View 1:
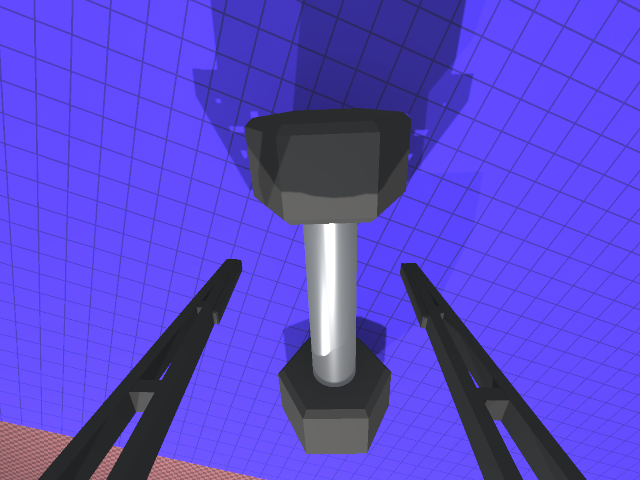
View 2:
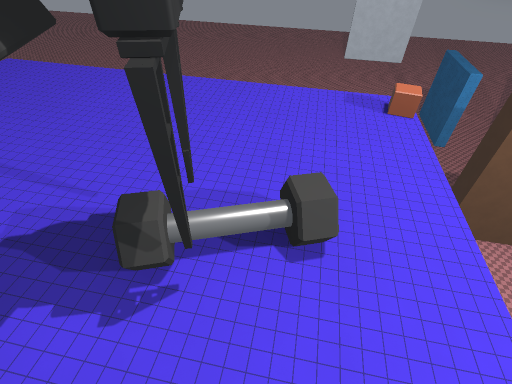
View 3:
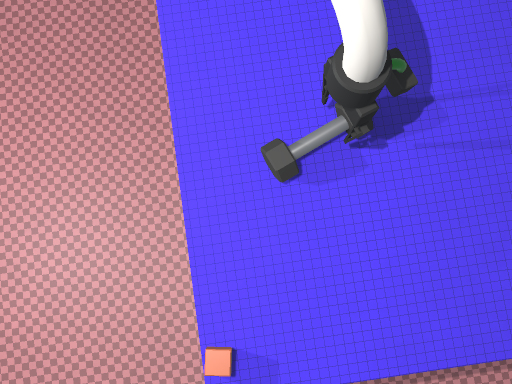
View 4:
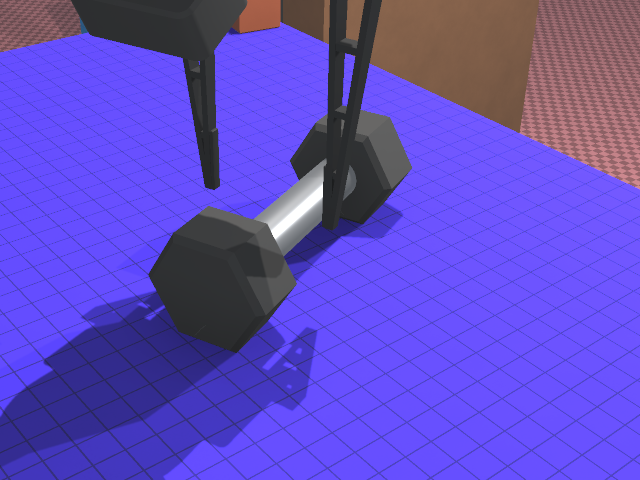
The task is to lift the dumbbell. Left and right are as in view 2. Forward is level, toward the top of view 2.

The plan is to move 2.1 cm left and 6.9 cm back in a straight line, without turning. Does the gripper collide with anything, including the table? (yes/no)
yes
